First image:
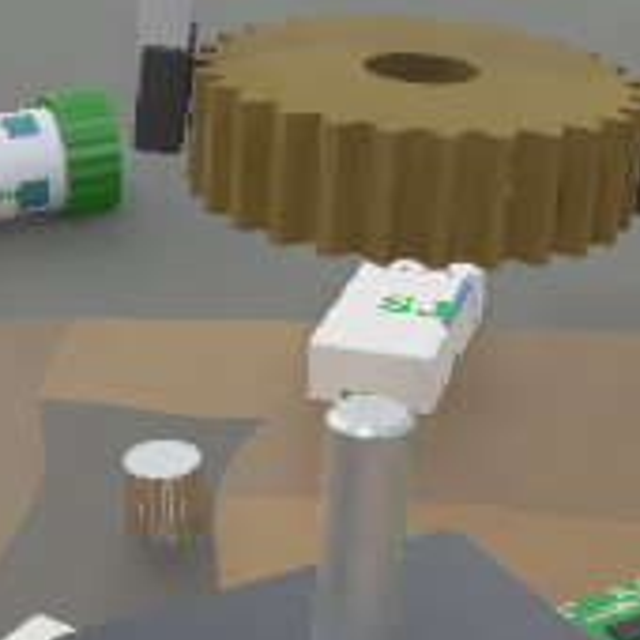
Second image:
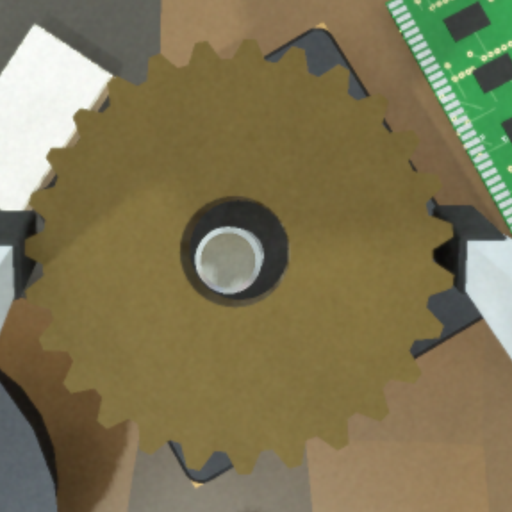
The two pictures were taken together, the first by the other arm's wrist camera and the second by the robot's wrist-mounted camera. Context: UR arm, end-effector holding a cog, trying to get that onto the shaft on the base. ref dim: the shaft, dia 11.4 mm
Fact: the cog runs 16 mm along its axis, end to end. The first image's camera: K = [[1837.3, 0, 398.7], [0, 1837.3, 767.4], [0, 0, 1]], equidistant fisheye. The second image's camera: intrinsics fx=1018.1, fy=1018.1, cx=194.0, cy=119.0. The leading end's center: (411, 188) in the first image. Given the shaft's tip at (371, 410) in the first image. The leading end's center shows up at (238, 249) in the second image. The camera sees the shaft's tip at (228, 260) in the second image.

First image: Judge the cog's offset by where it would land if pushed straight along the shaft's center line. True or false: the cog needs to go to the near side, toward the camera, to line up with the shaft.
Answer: True
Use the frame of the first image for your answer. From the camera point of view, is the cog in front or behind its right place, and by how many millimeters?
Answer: Behind, 2 mm
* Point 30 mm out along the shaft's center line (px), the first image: (388, 191)
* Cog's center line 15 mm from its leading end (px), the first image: (421, 72)
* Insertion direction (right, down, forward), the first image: [-0.08, 0.80, 0.60]
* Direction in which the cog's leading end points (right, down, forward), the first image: [-0.08, 0.80, 0.60]
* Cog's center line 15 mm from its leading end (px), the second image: (234, 251)
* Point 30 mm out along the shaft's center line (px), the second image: (218, 265)
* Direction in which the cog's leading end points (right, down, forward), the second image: [0.08, 0.11, 0.99]
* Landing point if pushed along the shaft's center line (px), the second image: (244, 247)
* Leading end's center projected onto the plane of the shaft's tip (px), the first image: (392, 404)
